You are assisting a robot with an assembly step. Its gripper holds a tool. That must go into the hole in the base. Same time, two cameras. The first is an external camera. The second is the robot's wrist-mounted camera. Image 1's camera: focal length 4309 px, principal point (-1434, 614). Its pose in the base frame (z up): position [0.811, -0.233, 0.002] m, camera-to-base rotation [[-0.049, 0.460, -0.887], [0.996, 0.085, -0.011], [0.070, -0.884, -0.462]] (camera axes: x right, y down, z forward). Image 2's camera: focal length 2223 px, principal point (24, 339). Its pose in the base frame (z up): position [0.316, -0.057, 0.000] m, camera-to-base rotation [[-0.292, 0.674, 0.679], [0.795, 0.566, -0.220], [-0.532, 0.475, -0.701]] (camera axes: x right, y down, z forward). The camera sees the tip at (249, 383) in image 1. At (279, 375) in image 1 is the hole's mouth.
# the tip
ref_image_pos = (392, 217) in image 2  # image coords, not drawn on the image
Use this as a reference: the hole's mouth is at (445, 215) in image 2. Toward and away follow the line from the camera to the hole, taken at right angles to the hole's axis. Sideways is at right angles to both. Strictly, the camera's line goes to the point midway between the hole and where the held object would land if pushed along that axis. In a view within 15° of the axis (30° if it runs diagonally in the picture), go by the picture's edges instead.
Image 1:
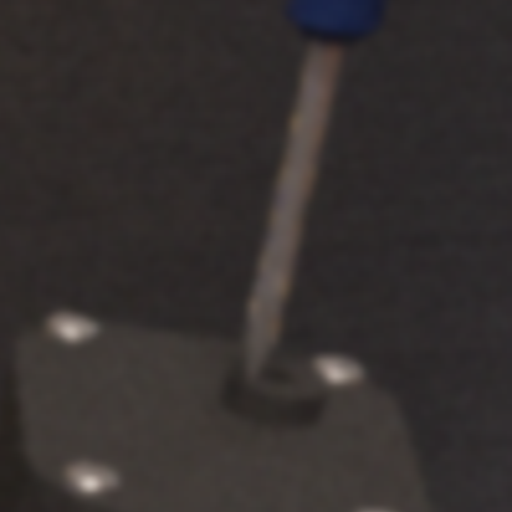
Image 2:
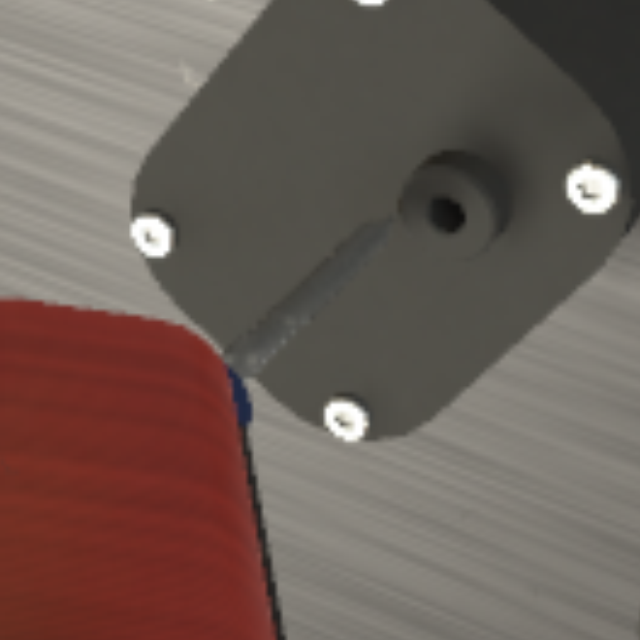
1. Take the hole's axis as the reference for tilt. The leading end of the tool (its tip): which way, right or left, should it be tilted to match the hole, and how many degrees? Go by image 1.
Left, 2.2°
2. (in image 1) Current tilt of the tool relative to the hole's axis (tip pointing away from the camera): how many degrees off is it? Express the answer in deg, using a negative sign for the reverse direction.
-3.3
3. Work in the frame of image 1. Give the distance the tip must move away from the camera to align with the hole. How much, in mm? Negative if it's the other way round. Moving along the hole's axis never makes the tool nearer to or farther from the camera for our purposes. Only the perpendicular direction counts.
4.3
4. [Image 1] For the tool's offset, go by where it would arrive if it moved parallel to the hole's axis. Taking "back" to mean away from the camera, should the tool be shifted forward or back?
back
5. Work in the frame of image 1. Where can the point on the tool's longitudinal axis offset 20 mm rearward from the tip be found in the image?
(295, 182)
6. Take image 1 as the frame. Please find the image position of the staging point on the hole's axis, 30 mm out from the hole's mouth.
(362, 79)
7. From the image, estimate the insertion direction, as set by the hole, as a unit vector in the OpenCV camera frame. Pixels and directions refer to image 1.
[-0.07, 0.88, 0.46]
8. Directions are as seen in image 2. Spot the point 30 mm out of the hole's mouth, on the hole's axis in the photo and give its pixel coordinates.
(287, 388)
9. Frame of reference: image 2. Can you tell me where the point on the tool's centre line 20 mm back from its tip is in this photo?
(292, 312)
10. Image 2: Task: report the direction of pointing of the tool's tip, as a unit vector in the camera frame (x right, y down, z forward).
[0.52, -0.42, 0.74]
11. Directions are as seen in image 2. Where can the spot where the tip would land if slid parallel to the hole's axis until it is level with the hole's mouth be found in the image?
(393, 216)
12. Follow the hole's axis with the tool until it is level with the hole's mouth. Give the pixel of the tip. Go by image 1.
(248, 385)
